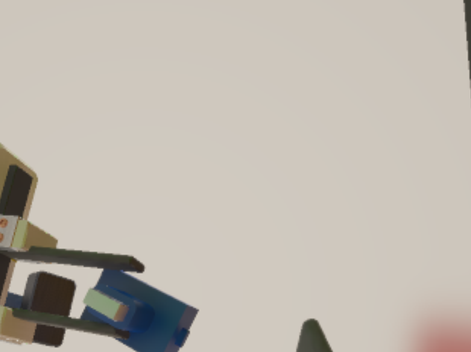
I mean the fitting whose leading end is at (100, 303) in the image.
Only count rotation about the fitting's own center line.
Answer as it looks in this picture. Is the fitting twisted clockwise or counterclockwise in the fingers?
Clockwise
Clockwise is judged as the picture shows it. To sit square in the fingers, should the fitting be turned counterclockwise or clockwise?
Counterclockwise
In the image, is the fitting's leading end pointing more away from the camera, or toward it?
Toward
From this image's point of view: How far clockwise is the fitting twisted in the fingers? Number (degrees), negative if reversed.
18
